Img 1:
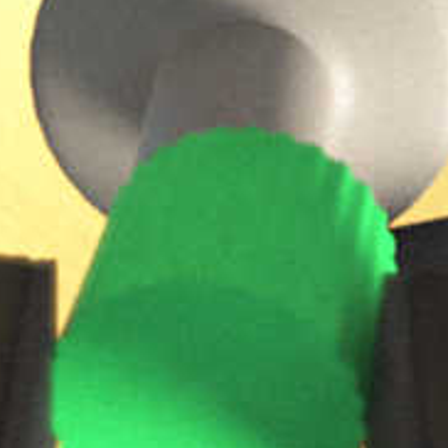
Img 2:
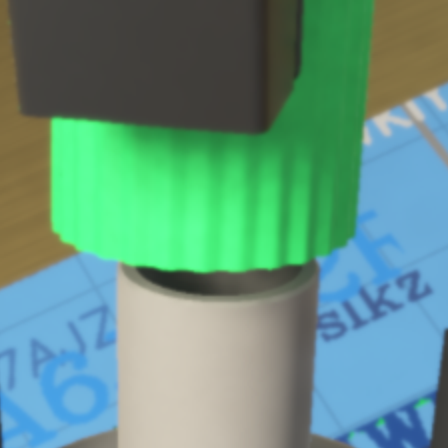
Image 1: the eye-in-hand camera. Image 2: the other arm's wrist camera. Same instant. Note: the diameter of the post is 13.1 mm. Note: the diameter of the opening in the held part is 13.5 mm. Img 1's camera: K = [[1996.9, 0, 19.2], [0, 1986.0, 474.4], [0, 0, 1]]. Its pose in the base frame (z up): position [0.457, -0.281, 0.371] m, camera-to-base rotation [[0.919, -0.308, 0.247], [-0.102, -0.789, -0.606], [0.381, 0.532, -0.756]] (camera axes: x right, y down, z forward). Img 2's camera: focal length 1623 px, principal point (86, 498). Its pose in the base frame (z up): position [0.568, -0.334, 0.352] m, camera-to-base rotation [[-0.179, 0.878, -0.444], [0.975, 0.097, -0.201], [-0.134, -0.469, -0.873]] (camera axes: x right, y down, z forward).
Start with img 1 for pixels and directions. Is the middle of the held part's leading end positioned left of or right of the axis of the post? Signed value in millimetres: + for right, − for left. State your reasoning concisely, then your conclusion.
Leading end at (247, 255), post at (221, 219)
Gap along the axis ≈ 3.4 mm
Pushed straight on, it lands at (251, 228)
Its miss has a component of 31.4 px right
Scale that way ≈ 15.2 px/mm
Offset = 31.4 / 15.2 = 2.1 mm
=> 2.1

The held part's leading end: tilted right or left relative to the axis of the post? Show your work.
Leading end at (247, 255)
10 mm back along its center line: (223, 341)
If it were straight, that would be at (235, 342)
The difference has a component of 11.7 px left
At about 16.48 px/mm, that's 11.7 / 16.48 = 0.7 mm
Its back end leans asin(0.7 / 10) = 4° that way, so its leading end points right
=> Right

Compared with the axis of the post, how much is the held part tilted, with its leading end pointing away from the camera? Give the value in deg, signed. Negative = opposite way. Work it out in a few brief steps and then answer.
Leading end at (247, 255)
10 mm back along its center line: (223, 341)
If it were straight, that would be at (235, 342)
The difference has a component of 1.1 px farther from the camera
At about 13.5 px/mm, that's 1.1 / 13.5 = 0.1 mm
Its back end leans asin(0.1 / 10) = 1° that way, so its leading end points closer to the camera
=> -1

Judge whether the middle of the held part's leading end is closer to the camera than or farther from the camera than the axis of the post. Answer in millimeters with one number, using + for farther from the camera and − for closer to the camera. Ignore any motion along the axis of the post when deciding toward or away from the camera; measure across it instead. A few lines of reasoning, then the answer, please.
Img 1: leading end at (247, 255), post at (221, 219)
Img 2: leading end at (203, 223), post at (218, 263)
Let g be the gap along the axis, d the offset away from img 1's camera, and s the offset to the right in img 1
s ≈ 2.1 mm
In img 1 it looks 2.0 mm out along the axis: 0.52 g + 0.86 d - 0.01 s = 2.0
In img 2 it looks 2.4 mm out along the axis: 0.93 g + 0.12 d - 0.36 s = 2.4
Solving: g = 3.4 mm, d = 0.3 mm
=> 0.3
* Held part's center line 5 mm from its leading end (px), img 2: (206, 143)
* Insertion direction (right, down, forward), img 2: [0.02, 0.86, 0.50]
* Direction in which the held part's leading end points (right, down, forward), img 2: [0.00, 0.90, 0.44]
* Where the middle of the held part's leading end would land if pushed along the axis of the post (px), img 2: (202, 274)
